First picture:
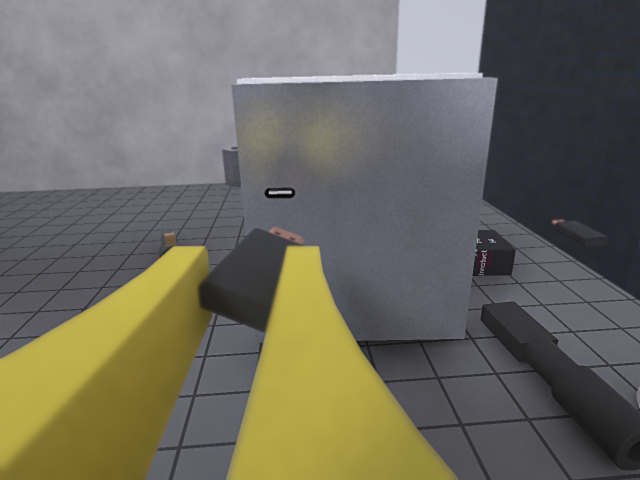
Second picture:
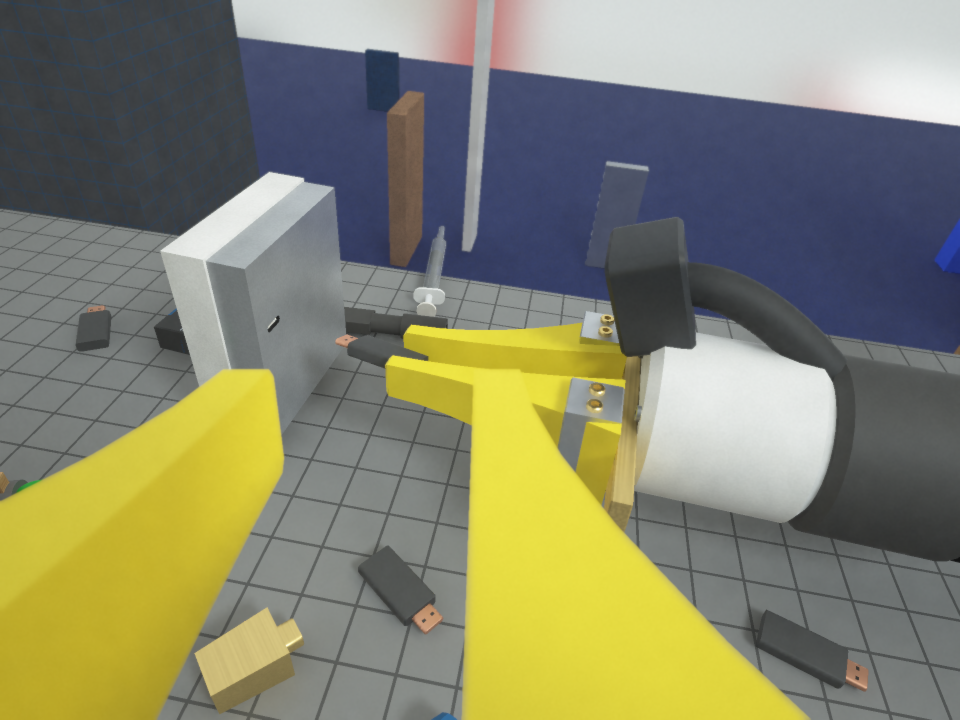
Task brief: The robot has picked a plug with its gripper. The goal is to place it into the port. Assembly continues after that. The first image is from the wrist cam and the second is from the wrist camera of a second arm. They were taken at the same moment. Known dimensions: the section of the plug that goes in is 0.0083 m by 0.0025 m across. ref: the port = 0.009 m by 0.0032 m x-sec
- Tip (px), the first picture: (287, 235)
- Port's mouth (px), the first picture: (279, 193)
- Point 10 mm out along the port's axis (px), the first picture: (276, 203)
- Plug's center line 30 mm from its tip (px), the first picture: (243, 296)
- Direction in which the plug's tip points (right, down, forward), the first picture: [0.18, -0.36, 0.91]
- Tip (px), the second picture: (341, 339)
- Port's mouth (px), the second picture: (273, 323)
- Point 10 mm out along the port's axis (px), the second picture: (298, 329)
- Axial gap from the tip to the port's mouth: 2.5 cm
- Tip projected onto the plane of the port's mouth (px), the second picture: (280, 325)
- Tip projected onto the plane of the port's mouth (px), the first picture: (293, 204)
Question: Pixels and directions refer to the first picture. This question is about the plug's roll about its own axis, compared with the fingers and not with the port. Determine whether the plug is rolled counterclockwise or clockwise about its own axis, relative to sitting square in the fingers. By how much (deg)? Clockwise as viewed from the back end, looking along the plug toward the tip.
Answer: Clockwise, 18°
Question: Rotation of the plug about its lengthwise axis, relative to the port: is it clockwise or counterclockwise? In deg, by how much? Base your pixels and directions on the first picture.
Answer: Clockwise, 19°
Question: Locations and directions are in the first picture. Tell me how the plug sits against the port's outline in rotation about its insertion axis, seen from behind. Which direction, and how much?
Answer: Clockwise, 19 degrees
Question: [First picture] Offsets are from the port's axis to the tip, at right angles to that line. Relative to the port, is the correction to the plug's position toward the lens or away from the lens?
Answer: Toward the lens
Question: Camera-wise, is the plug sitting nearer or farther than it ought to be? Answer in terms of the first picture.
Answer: farther
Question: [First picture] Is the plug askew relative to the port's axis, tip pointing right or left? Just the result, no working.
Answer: Right
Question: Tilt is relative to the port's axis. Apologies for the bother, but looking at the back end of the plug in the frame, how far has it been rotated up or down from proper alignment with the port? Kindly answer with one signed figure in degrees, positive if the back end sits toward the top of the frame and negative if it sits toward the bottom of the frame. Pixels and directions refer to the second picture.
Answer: -6°
